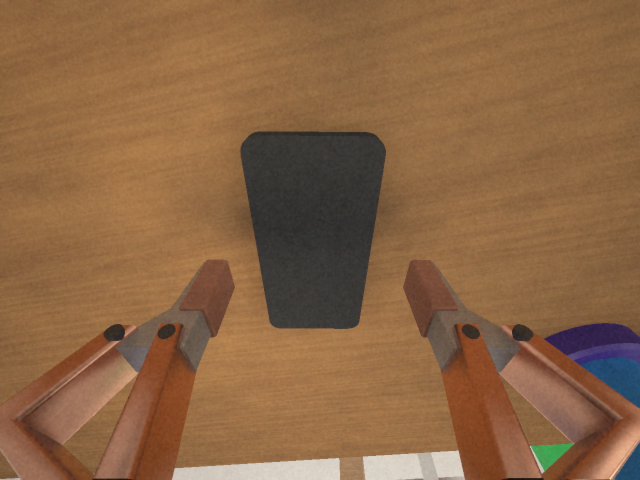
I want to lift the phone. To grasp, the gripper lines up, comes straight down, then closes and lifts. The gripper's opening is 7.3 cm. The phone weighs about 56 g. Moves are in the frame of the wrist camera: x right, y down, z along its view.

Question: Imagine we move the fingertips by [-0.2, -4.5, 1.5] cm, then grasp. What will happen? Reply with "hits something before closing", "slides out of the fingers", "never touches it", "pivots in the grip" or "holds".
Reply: holds
